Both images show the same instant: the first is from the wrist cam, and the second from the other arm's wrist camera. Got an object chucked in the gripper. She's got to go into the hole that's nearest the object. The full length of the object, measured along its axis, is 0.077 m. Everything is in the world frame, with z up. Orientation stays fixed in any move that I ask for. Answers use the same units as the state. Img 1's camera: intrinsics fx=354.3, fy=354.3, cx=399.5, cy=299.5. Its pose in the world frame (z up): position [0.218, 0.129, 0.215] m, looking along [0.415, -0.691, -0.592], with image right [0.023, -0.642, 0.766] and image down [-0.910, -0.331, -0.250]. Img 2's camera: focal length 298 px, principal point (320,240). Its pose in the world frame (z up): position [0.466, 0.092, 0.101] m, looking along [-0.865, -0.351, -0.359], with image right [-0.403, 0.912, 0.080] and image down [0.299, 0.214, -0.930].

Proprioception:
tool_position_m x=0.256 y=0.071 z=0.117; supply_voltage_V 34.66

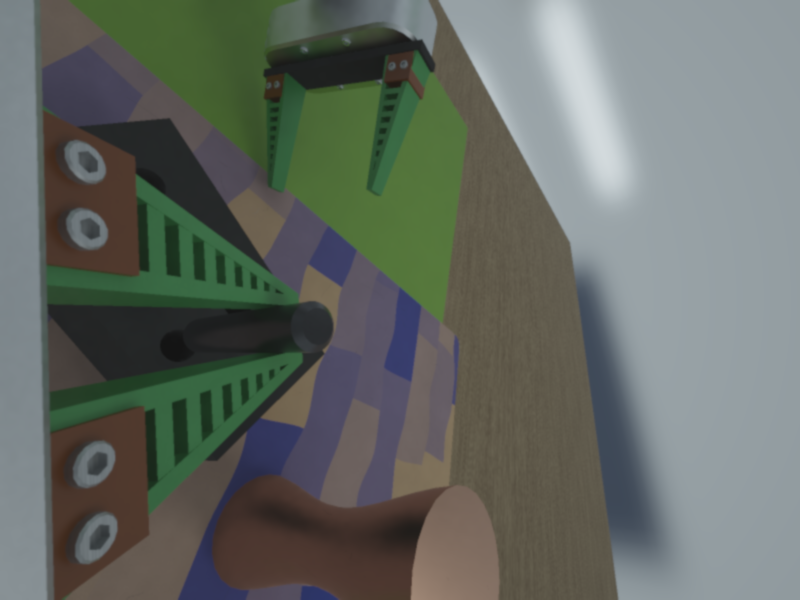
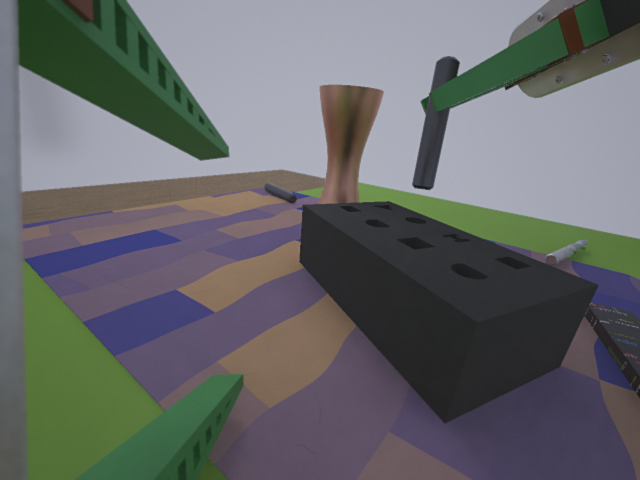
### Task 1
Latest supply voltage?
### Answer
34.66 V
